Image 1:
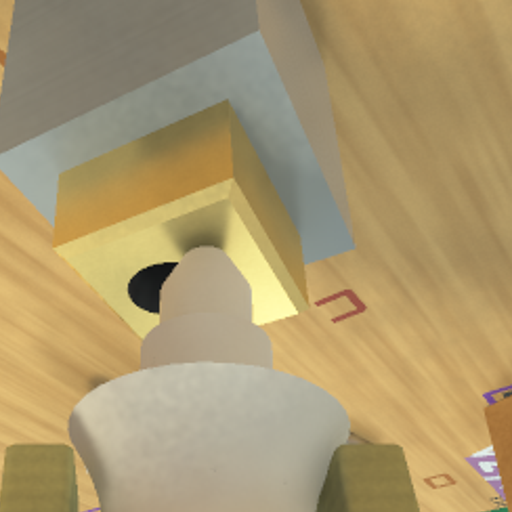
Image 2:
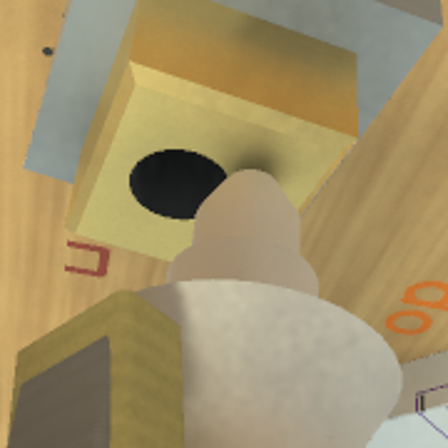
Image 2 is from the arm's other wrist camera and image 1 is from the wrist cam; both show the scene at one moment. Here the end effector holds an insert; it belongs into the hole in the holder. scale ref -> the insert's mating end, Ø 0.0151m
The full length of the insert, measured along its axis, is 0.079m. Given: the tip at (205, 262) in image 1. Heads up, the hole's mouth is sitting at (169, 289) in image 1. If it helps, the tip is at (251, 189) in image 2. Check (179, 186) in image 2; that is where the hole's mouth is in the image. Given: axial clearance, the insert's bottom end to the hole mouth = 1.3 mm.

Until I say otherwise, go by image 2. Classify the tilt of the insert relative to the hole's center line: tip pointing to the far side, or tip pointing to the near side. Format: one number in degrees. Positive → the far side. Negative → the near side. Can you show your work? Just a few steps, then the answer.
Tip at (251, 189)
30 mm back along its center line: (234, 359)
If it were straight, that would be at (238, 362)
The difference has a component of 2.8 px to the near side
At about 4.13 px/mm, that's 2.8 / 4.13 = 0.7 mm
Its rear end leans asin(0.7 / 30) = 1° that way, so its tip points to the far side
Answer: 1
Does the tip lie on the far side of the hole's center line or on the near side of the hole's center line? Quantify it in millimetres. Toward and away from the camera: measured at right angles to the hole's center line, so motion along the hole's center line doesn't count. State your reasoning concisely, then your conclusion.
Image 2: tip at (251, 189), hole at (179, 186)
Image 1: tip at (205, 262), hole at (169, 289)
Let g be the gap along the axis, d the offset away from image 2's camera, and s the offset to the right in image 2
s ≈ 10.7 mm
In image 2 it looks -0.8 mm out along the axis: 0.73 g + 0.68 d - 0.04 s = -0.8
In image 1 it looks 6.2 mm across the axis (right is positive): 0.7 d + 0.72 s = 6.2
Solving: g = 1.5 mm, d = -2.1 mm
Answer: 2.1 mm to the near side
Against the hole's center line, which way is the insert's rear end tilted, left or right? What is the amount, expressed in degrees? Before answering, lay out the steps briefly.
Tip at (251, 189)
30 mm back along its center line: (234, 359)
If it were straight, that would be at (238, 362)
The difference has a component of 5.0 px left
At about 7.84 px/mm, that's 5.0 / 7.84 = 0.6 mm
Its rear end leans asin(0.6 / 30) = 1° that way, so its tip points right
Answer: 1 degree left
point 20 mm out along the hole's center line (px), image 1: (170, 384)
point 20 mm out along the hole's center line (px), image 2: (165, 293)
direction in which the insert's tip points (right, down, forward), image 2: [0.14, -0.82, 0.55]
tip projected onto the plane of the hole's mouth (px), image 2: (251, 183)
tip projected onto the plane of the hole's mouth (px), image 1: (205, 256)
